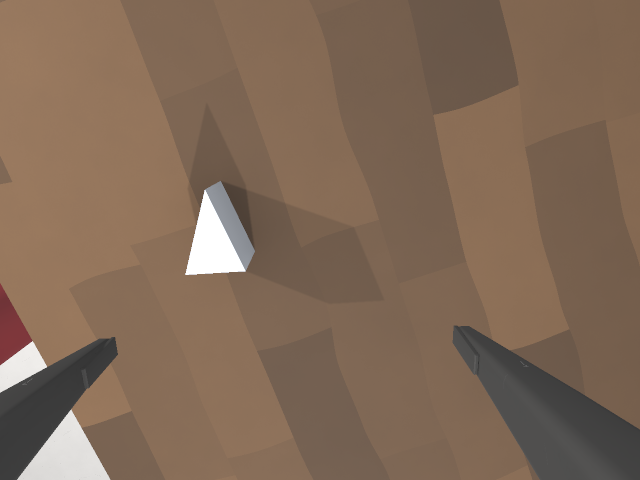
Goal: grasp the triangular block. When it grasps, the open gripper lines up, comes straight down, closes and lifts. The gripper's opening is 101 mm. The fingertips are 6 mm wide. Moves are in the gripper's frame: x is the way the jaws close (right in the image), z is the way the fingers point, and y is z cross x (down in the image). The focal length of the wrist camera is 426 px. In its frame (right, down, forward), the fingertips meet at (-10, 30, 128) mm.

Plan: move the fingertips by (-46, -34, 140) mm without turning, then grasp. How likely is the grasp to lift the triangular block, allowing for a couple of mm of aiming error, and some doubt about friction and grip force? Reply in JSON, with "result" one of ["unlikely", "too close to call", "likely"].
{"result": "too close to call"}

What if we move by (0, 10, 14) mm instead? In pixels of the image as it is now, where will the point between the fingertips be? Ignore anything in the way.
(289, 346)
